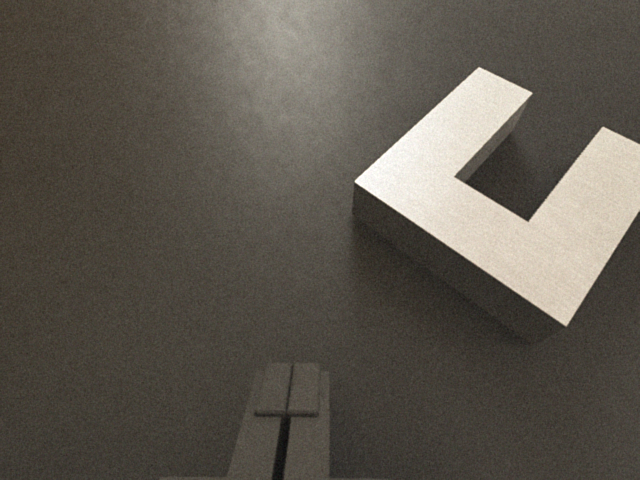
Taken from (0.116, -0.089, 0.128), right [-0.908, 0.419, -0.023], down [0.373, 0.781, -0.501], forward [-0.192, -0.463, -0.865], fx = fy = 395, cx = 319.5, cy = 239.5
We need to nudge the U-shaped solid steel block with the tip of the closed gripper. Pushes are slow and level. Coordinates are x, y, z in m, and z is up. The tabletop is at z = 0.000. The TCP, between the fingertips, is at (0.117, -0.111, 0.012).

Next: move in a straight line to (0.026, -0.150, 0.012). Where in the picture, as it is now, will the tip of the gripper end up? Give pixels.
(480, 176)

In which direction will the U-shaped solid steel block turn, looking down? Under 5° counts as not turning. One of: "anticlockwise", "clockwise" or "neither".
clockwise
